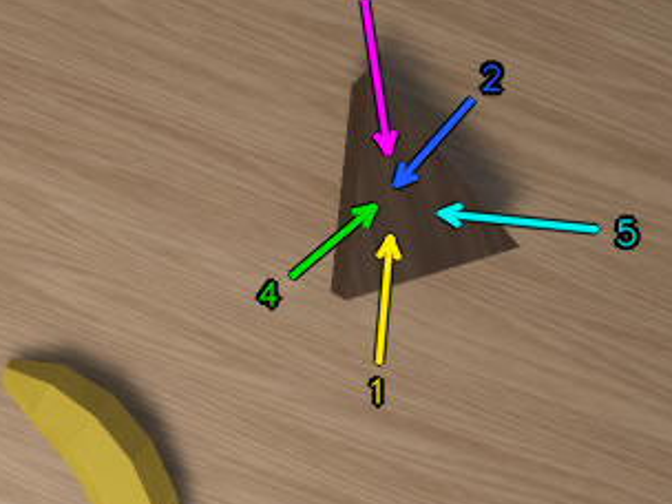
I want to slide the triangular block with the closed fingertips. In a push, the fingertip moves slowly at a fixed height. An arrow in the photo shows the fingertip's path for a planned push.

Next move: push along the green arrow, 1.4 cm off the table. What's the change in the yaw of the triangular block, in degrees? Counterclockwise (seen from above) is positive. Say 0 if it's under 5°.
0
